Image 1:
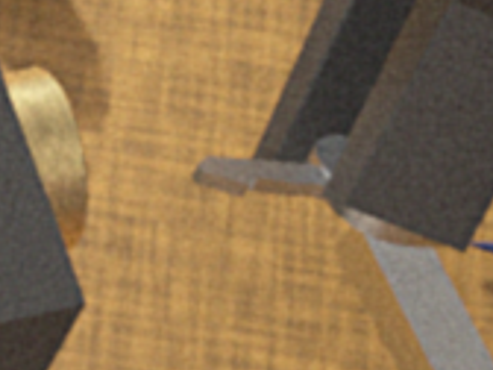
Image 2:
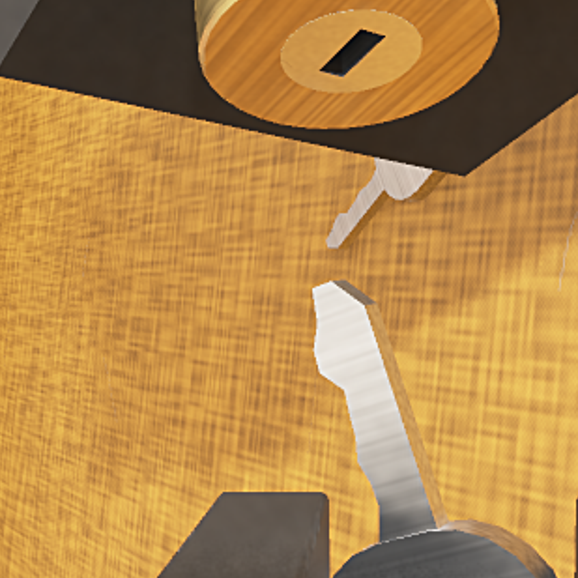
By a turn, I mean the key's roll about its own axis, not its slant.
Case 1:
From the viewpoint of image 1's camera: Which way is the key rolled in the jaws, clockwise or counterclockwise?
Clockwise
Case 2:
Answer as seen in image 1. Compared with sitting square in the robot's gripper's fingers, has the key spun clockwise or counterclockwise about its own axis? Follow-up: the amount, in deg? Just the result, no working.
25° clockwise
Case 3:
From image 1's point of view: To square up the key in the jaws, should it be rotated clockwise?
No
